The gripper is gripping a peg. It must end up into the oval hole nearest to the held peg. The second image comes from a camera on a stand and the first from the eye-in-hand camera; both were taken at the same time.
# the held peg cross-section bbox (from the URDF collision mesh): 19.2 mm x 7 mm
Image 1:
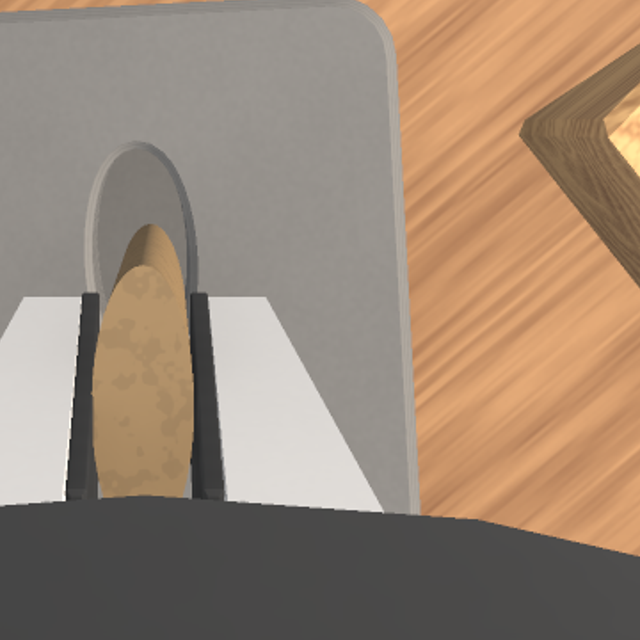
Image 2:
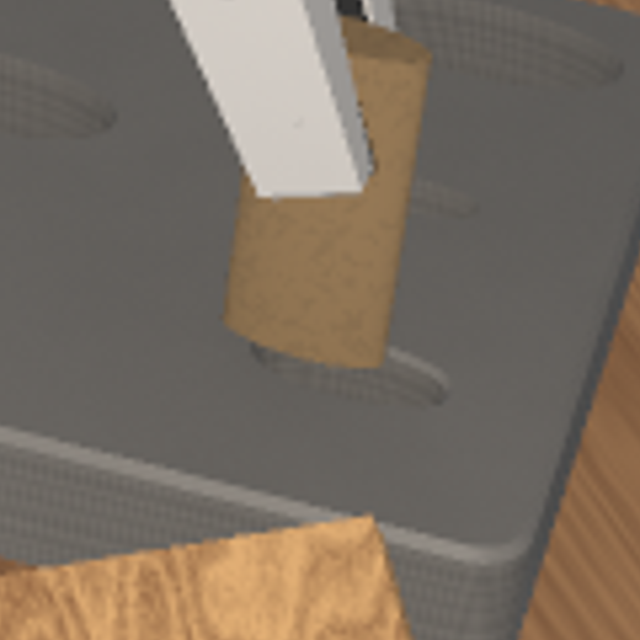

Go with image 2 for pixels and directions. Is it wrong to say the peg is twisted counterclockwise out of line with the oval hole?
Yes
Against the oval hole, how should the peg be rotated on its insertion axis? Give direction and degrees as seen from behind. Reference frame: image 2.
Anticlockwise 3°
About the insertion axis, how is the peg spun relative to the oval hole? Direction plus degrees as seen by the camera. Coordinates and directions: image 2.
CW 3°
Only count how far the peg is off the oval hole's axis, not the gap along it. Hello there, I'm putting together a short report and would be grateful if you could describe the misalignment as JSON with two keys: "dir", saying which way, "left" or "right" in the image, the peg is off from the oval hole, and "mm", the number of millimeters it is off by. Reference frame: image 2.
{"dir": "left", "mm": 6}
